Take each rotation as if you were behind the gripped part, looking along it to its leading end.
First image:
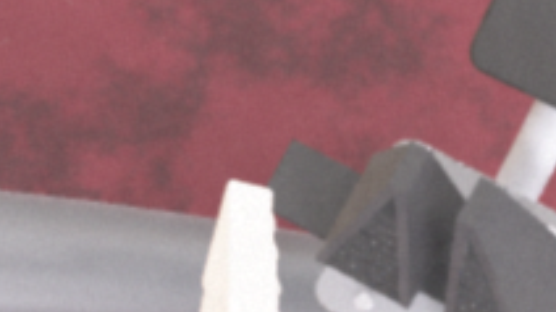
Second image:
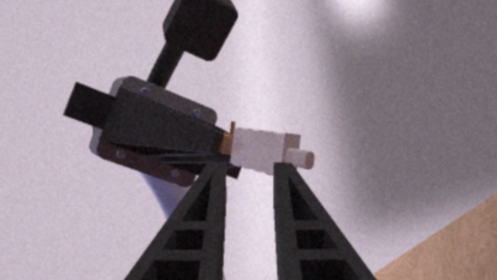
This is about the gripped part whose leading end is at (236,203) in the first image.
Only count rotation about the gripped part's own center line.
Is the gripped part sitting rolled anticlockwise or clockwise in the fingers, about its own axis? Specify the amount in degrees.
14° clockwise
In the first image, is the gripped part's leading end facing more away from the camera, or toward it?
away
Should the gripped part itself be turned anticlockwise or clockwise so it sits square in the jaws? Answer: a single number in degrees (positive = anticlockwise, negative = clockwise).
14
